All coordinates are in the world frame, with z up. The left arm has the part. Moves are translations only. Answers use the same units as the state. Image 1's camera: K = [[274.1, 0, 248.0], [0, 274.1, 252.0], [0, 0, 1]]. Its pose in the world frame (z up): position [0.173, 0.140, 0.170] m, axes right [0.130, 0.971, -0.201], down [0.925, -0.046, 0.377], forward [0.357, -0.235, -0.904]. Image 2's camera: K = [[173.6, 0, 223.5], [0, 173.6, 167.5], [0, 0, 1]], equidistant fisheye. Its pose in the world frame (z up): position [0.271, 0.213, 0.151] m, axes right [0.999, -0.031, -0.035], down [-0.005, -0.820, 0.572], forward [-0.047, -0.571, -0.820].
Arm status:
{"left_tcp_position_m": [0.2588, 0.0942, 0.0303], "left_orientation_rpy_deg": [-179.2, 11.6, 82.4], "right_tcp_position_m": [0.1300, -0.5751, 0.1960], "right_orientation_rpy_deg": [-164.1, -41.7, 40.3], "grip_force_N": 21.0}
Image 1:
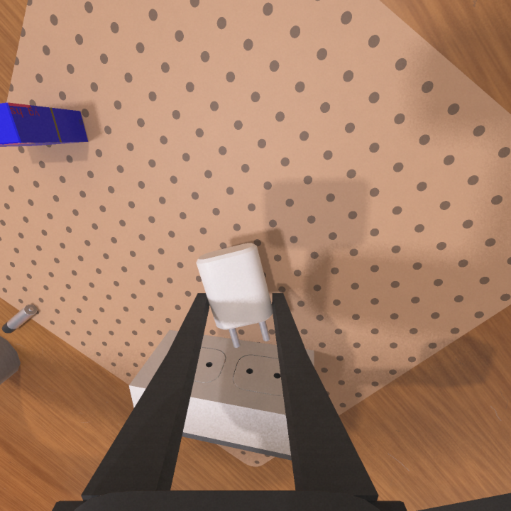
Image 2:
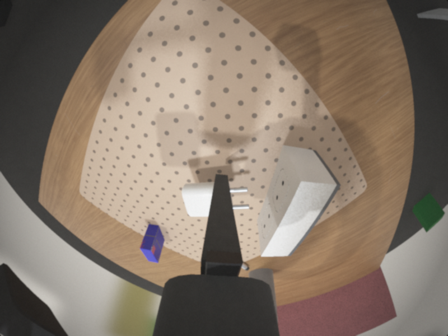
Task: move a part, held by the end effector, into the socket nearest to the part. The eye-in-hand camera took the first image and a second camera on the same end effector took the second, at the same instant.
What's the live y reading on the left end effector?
0.0942 m
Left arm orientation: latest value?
[-179.2, 11.6, 82.4]
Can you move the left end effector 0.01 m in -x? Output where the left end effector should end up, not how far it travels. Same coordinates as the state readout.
[0.2488, 0.0942, 0.0303]
